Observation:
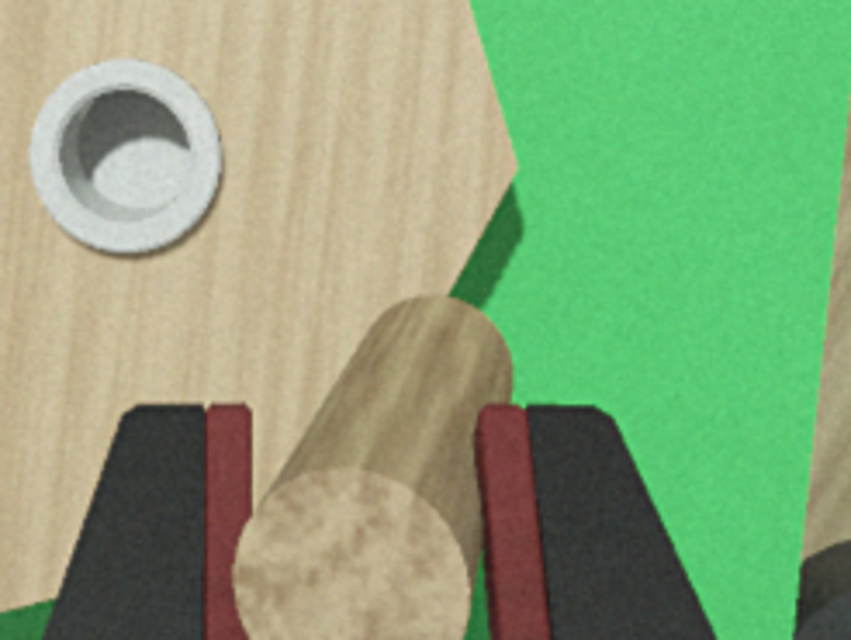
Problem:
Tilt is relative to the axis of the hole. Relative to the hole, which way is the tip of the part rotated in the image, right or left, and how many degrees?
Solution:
Right, 7 degrees
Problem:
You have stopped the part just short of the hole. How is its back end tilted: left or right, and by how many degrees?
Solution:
Left, 7°
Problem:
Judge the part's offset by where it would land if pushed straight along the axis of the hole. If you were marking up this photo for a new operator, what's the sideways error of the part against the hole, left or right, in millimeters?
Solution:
Right, 28.1 mm
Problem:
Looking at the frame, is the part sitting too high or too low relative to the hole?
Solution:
Too low
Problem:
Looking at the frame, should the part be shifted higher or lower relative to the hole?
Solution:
Higher
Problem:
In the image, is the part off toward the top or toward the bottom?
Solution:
Bottom
